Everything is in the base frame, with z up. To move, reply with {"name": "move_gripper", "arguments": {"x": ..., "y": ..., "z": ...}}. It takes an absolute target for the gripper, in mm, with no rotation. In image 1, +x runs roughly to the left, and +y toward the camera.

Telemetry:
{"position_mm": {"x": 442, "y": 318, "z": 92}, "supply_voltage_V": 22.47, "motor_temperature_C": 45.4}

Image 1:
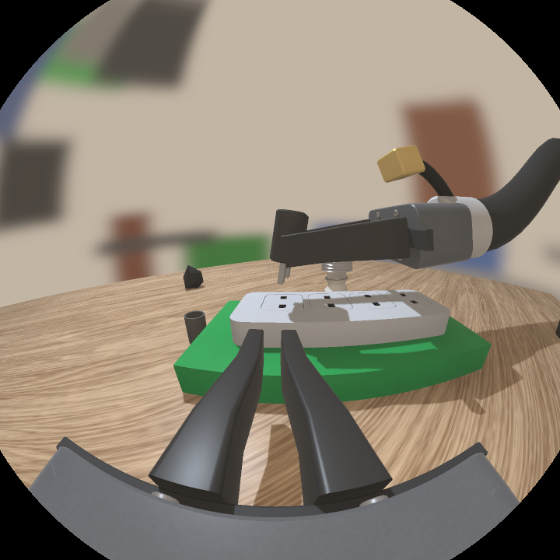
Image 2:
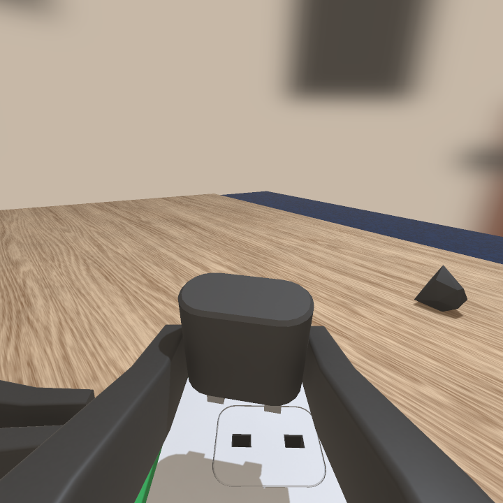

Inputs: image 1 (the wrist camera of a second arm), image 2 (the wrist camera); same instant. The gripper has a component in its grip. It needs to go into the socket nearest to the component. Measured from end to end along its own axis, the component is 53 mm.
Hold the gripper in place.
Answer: {"name": "move_gripper", "arguments": {"x": 442, "y": 318, "z": 92}}
